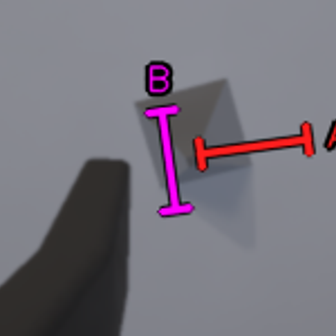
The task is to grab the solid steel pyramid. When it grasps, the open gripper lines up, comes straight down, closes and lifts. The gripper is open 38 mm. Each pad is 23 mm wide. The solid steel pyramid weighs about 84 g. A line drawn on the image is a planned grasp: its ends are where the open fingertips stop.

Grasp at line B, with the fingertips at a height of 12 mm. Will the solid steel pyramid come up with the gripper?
No.
